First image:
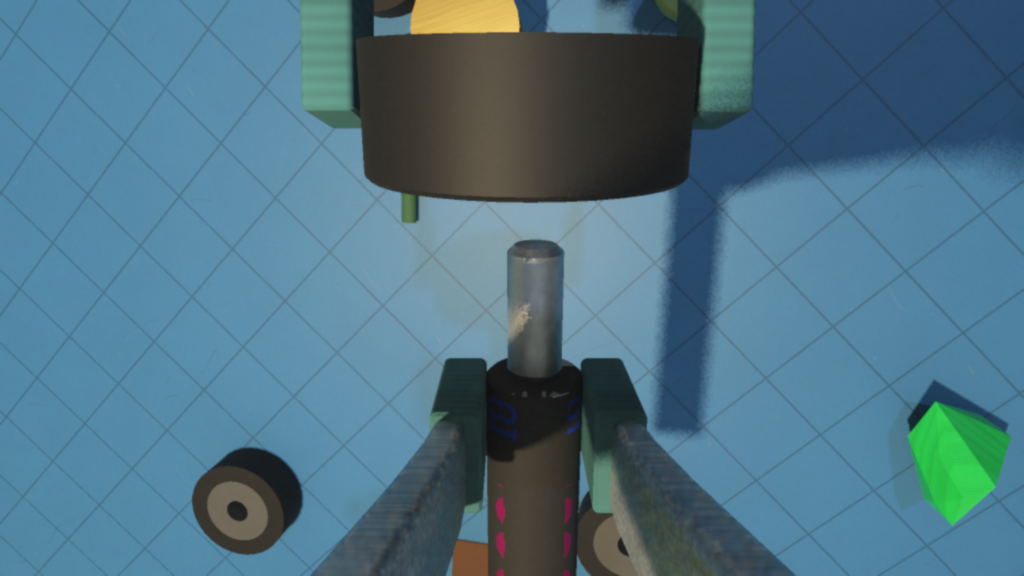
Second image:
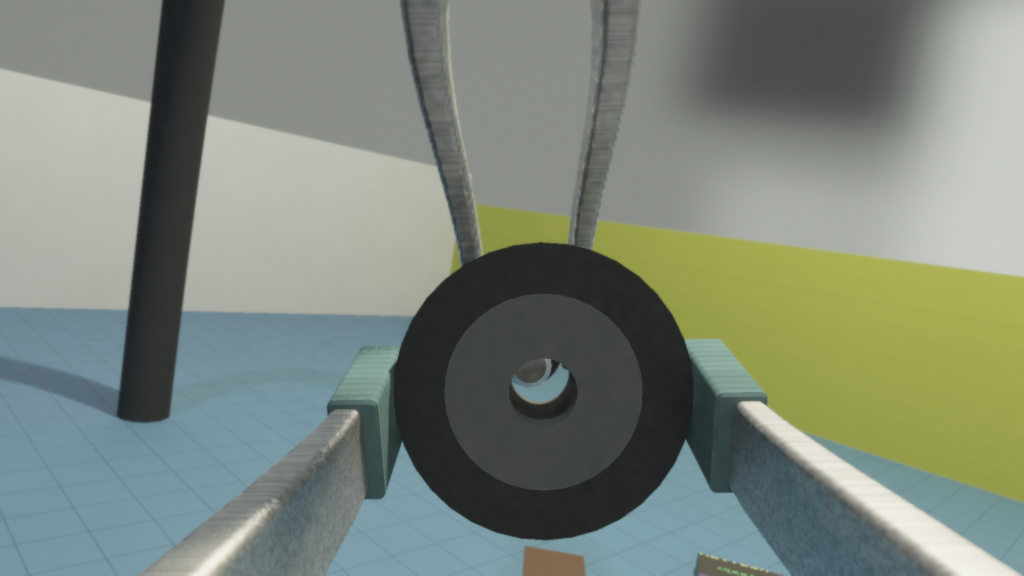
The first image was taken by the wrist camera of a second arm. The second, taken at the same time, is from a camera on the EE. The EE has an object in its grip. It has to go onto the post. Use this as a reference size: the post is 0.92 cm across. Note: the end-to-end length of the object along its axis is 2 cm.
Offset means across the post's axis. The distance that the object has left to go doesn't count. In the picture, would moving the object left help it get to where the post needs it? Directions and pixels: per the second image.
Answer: Yes
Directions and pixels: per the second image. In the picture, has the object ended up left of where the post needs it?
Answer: No
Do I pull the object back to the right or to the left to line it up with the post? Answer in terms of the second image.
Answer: left
